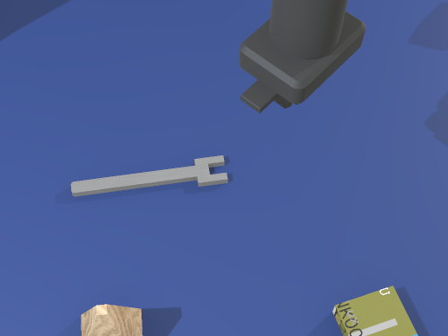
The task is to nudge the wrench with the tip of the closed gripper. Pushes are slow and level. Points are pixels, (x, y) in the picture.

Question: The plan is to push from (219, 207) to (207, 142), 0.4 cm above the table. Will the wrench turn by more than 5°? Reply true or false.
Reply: true
